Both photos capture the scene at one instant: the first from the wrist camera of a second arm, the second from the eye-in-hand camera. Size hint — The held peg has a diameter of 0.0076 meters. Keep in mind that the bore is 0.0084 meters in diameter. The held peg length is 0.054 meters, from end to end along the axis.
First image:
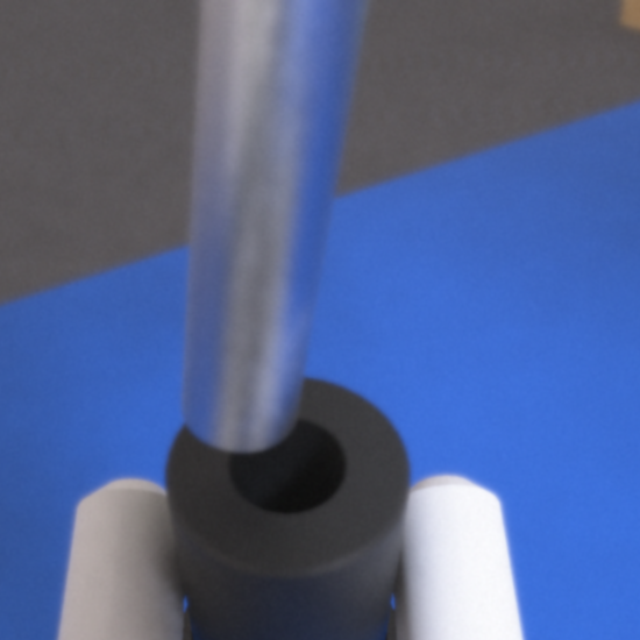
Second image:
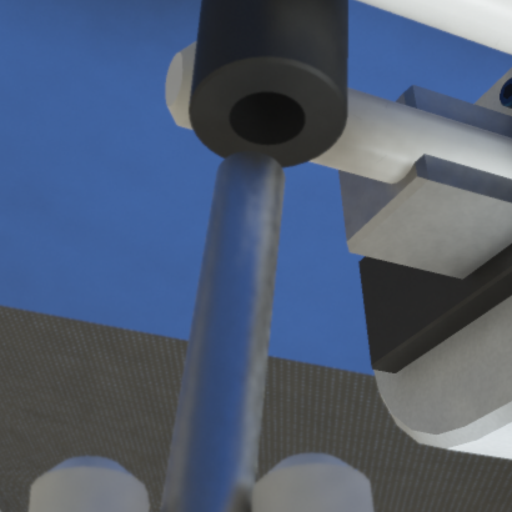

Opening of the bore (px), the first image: (287, 463)
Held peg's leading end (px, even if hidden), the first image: (238, 418)
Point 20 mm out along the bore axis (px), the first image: (285, 246)
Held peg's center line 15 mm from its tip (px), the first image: (259, 228)
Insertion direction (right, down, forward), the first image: [0.01, 0.69, 0.73]
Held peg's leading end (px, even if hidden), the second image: (251, 172)
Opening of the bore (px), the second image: (267, 119)
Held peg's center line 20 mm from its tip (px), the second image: (233, 309)
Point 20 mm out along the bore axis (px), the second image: (257, 269)
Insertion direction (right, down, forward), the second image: [0.10, -0.86, 0.50]
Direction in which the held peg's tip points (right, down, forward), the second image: [0.14, -0.77, 0.62]
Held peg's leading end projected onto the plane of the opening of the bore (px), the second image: (253, 137)
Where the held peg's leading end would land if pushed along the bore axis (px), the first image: (241, 464)
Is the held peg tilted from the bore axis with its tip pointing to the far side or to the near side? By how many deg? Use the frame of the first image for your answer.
6° to the near side
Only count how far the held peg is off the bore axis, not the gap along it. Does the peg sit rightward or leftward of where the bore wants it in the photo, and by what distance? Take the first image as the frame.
Leftward, 3.2 mm
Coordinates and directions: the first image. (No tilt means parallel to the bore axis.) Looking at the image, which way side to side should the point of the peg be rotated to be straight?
Right
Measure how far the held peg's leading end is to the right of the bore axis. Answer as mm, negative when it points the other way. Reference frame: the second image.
-1.3
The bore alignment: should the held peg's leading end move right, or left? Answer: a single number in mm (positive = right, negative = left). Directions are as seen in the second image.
1.3
